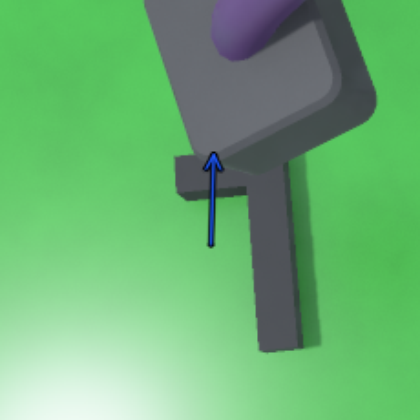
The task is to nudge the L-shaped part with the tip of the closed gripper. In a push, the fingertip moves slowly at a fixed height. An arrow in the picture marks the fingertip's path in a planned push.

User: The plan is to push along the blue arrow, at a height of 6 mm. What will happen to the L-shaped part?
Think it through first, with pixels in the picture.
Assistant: The push goes from (211, 244) to (213, 154).
In the picture, it goes mostly up.
The center of mass is at (258, 230).
The push's line passes left of the center of mass.
Pushing up, left of the center of mass, turns it clockwise.
Answer: It slides, and turns clockwise by about 15° (seen from above).
